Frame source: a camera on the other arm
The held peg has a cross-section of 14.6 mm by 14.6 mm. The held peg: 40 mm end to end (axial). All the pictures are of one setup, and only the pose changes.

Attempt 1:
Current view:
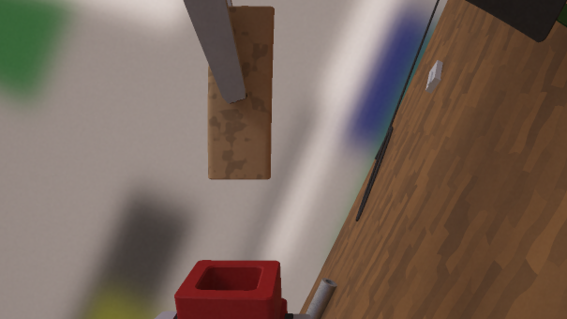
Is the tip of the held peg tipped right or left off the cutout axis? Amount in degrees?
left, 2 degrees
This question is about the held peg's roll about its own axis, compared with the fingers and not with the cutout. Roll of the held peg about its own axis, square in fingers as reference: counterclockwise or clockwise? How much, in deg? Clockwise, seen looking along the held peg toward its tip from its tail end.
0 degrees
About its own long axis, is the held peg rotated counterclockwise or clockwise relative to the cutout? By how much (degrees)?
counterclockwise, 6 degrees
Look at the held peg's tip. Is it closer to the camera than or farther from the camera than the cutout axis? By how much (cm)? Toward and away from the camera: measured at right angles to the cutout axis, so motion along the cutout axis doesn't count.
closer, 0.10 cm
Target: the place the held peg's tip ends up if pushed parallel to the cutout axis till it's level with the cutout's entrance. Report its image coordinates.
(247, 277)
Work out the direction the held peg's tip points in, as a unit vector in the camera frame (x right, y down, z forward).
[-0.03, 0.97, 0.24]

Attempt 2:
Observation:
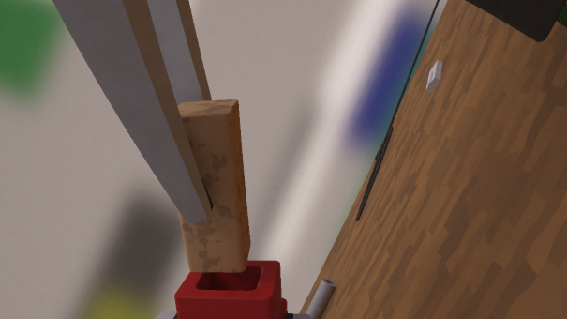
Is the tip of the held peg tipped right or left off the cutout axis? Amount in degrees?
right, 3 degrees
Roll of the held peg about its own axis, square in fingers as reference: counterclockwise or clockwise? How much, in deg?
0 degrees
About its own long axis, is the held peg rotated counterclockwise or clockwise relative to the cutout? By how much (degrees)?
counterclockwise, 1 degree
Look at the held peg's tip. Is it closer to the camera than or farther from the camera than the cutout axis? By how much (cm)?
farther, 0.12 cm
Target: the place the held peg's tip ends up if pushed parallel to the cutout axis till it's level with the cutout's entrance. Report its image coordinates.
(222, 275)
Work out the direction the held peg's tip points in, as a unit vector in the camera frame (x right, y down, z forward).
[0.02, 0.89, 0.45]
